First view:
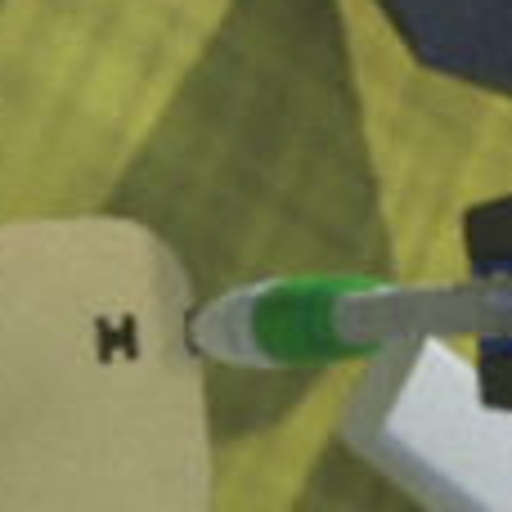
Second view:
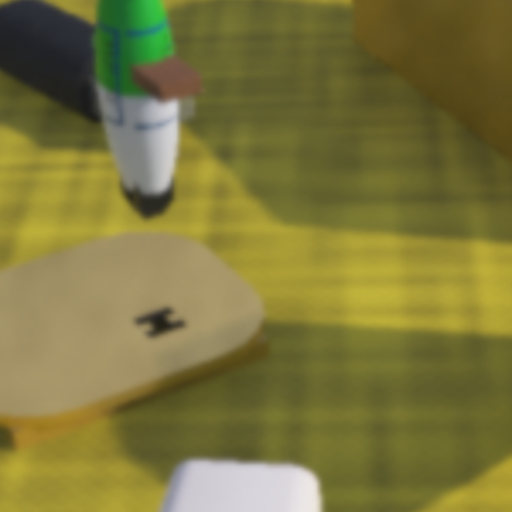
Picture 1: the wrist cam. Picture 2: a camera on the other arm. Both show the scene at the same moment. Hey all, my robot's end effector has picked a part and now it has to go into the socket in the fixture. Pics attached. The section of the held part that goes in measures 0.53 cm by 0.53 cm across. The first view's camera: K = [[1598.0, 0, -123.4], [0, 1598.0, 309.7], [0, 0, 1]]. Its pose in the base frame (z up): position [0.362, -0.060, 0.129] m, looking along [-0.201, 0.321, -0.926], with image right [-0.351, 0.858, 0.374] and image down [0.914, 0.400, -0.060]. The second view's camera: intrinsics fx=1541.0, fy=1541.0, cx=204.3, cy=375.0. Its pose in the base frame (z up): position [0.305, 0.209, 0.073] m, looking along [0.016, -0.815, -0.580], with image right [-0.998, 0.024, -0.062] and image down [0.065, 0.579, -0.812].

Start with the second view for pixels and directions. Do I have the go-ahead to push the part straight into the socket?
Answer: Yes. It's lined up and straight, so guide it straight in.
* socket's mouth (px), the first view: (116, 338)
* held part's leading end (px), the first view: (194, 332)
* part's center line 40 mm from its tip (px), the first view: (439, 311)
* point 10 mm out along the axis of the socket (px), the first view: (160, 335)
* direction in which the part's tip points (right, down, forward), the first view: [-0.37, 0.06, 0.93]
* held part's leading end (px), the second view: (149, 213)
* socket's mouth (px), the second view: (159, 322)
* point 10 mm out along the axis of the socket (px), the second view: (153, 260)
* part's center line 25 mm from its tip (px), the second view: (132, 34)
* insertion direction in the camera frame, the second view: [0.06, 0.81, 0.58]
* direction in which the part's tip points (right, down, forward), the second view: [0.06, 0.81, 0.58]
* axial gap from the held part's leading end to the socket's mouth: 17.3 mm
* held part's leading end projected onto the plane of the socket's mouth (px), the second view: (159, 322)
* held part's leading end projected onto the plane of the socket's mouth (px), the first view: (116, 338)
